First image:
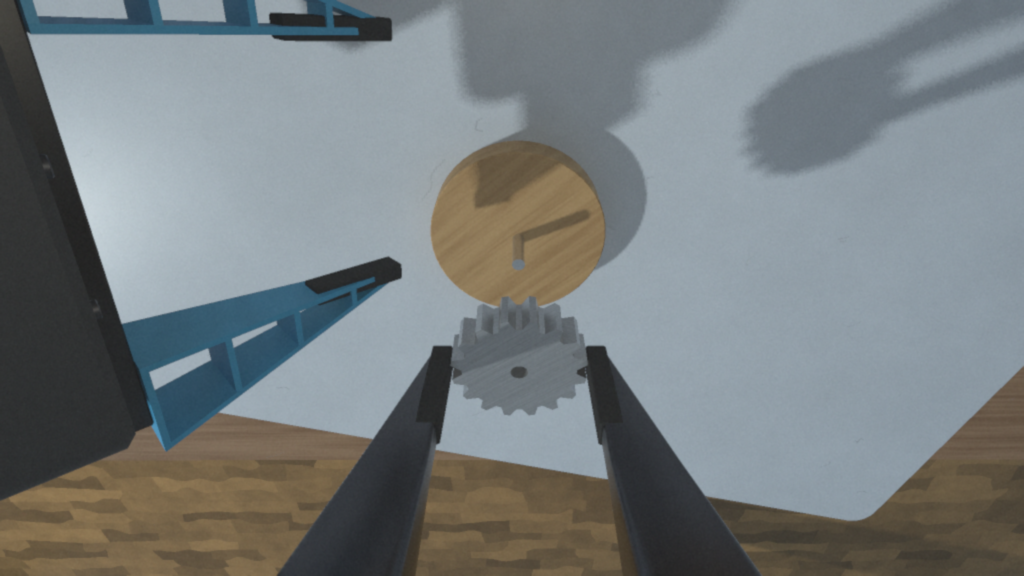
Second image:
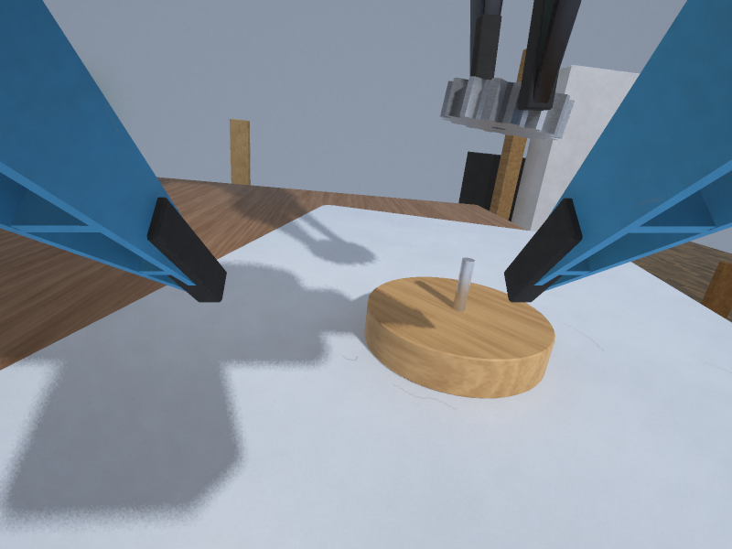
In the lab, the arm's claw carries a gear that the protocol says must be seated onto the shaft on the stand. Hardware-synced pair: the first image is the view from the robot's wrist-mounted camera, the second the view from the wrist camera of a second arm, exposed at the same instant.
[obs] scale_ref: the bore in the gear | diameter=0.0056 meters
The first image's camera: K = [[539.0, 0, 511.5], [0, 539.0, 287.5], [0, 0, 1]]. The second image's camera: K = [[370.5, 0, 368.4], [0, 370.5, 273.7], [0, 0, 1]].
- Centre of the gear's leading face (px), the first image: [518, 345]
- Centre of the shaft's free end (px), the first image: [518, 264]
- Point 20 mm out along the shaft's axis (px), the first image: [518, 291]
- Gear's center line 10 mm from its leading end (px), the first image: [519, 368]
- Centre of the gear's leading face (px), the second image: [498, 128]
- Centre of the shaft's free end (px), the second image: [468, 259]
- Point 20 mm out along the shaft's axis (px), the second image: [478, 211]
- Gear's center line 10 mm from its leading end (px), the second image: [506, 98]
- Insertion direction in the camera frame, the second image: [-0.10, 0.93, 0.34]
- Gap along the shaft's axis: 0.051 m
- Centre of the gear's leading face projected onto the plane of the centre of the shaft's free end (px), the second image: [471, 259]
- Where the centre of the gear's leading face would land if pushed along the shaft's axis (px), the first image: [518, 267]
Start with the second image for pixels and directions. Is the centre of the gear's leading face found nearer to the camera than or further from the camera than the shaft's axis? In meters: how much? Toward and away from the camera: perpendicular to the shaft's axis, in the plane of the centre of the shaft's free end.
0.001 m further
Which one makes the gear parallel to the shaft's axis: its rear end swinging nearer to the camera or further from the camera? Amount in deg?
2 deg nearer
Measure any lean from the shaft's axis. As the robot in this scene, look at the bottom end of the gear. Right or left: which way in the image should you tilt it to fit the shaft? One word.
right
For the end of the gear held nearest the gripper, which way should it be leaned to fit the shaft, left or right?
left
